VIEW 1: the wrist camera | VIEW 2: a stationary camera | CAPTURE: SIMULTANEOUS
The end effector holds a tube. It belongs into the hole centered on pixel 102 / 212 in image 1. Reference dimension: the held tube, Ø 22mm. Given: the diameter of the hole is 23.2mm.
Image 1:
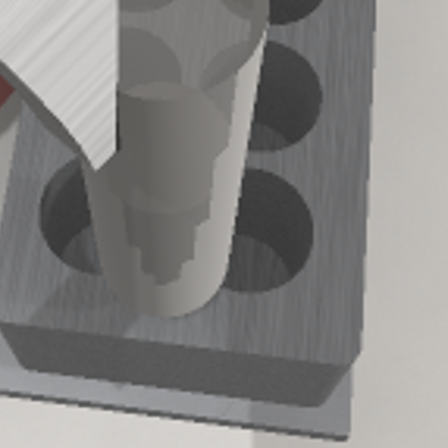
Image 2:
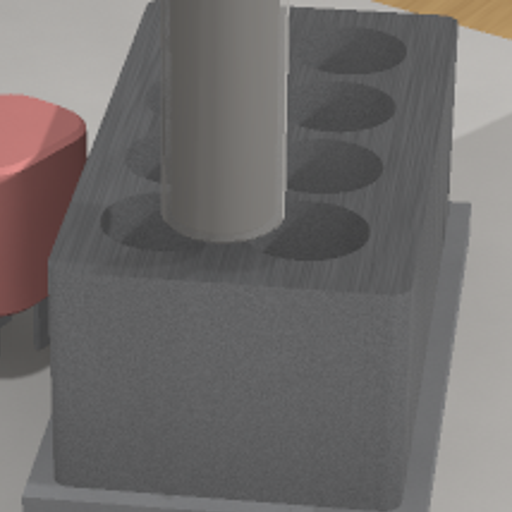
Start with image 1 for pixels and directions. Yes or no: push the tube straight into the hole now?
No. Move the tube 10.1 mm to the left and 10.6 mm away from the viewer. Then push it straight in.
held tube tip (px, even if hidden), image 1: [164, 254]
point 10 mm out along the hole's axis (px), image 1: [99, 194]
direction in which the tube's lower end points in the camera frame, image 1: [0.05, 0.44, 0.90]
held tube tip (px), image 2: [223, 217]
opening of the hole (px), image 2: [163, 221]
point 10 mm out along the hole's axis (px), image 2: [163, 171]
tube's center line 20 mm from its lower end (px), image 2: [224, 115]
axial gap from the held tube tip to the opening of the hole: 5.8 mm
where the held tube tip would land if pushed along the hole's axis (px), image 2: [223, 246]
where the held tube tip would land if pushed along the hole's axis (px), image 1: [164, 264]
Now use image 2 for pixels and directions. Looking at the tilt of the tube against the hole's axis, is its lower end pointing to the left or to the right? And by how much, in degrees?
0.0°
